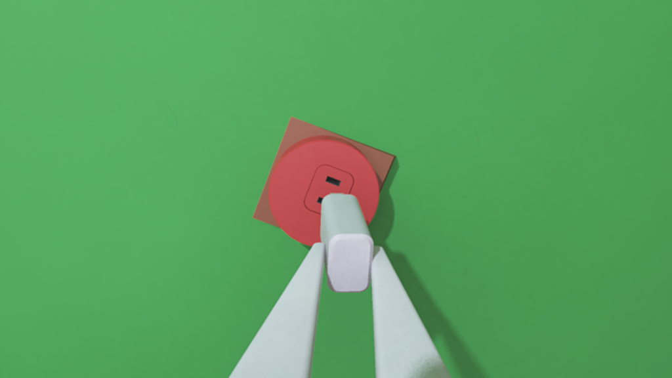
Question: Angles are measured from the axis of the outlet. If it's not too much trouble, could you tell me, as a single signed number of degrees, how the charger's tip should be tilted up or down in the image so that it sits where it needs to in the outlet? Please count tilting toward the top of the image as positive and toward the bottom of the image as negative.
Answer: -5°

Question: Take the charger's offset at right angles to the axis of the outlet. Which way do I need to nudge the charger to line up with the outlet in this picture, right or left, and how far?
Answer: Left, 1.4 mm

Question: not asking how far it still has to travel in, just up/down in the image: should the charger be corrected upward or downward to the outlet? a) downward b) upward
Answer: a

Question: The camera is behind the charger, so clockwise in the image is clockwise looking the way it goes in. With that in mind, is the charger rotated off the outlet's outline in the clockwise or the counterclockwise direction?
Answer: It's rotated off in the counterclockwise direction.
